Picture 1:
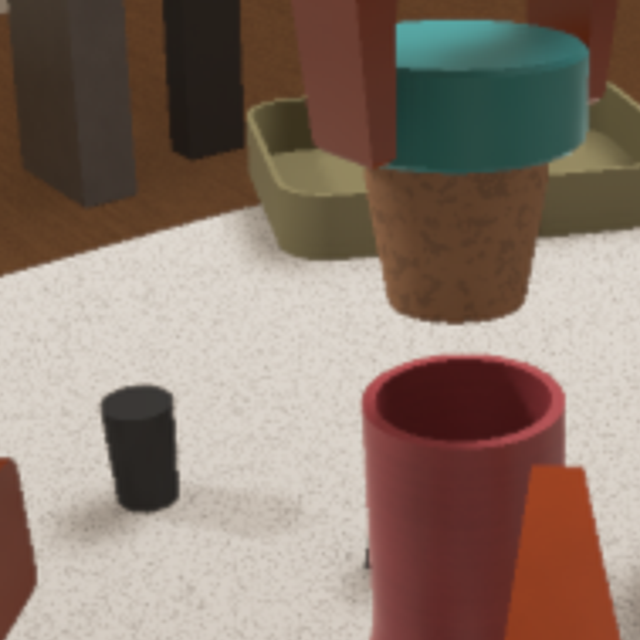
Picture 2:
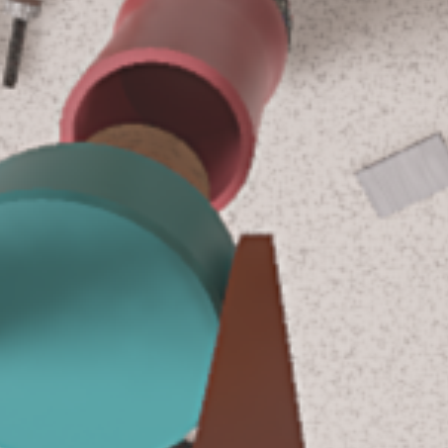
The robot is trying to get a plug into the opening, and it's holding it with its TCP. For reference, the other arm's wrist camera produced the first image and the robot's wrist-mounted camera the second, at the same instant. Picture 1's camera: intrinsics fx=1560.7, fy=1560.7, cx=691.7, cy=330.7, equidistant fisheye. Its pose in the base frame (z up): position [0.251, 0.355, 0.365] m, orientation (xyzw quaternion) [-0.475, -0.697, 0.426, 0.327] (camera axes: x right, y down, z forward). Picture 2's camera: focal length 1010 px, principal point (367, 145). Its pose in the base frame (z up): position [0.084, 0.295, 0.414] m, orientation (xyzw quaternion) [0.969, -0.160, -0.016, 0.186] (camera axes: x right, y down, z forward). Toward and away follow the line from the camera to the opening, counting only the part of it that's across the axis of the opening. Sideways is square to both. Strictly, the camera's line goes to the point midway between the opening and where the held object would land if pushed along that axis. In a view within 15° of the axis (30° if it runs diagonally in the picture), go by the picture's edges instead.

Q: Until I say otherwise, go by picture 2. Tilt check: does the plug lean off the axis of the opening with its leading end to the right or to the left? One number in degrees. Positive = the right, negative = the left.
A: 1

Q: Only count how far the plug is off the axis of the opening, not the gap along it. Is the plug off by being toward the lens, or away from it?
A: Away from the lens, 1 mm.

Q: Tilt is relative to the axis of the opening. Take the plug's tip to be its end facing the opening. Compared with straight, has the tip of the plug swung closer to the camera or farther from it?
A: closer

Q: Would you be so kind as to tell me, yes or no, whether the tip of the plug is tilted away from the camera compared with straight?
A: No
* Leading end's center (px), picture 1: (456, 298)
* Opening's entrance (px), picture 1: (463, 398)
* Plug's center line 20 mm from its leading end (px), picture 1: (456, 189)
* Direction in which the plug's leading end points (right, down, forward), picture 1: [-0.05, 0.93, 0.37]
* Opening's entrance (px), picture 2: (157, 142)
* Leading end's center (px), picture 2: (139, 190)
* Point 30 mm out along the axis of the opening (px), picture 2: (126, 208)
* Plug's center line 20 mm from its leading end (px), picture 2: (110, 246)
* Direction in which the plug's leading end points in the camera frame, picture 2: [0.01, -0.40, 0.92]
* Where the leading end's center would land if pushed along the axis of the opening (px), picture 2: (157, 149)
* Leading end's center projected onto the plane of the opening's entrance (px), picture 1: (458, 395)

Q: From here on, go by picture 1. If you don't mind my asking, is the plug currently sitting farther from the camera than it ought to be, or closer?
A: farther

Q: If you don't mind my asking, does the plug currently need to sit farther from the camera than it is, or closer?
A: closer
